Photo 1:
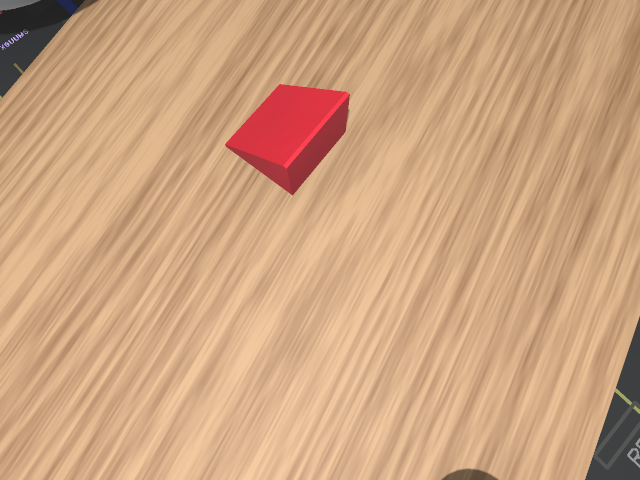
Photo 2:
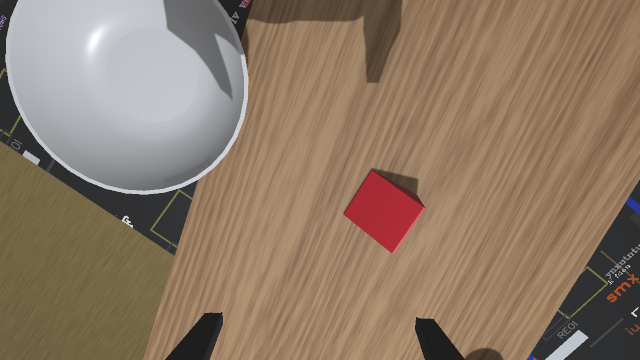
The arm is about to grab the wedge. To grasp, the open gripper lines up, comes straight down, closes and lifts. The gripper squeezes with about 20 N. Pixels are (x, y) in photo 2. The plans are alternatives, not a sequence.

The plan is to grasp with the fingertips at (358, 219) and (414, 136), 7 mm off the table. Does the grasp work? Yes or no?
No

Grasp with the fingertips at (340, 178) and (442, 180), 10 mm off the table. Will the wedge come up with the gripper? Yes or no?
No
